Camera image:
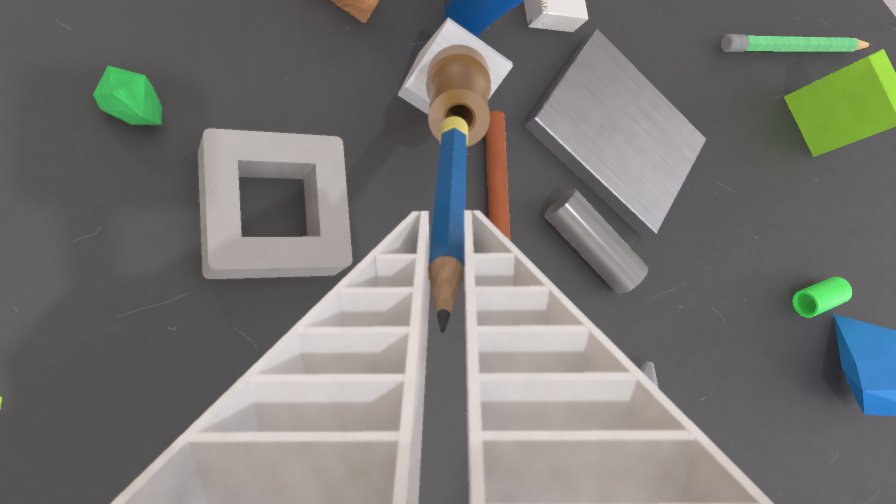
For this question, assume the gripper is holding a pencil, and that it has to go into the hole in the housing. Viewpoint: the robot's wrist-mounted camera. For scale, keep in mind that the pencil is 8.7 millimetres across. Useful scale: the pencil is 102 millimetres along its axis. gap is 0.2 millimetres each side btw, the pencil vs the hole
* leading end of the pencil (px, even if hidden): (454, 128)
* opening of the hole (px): (459, 119)
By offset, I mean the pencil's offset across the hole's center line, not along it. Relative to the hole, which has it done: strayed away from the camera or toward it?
toward
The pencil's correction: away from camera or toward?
Away from the camera.
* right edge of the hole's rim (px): (473, 118)
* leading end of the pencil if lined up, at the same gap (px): (459, 130)
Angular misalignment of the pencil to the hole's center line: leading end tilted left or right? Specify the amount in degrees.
right, 1°
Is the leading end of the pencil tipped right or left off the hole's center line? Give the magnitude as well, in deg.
right, 1°
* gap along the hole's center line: 10.4 mm
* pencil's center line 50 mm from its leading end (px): (450, 201)
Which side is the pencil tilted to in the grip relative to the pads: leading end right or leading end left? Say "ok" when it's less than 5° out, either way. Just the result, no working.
ok
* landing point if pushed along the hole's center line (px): (454, 117)
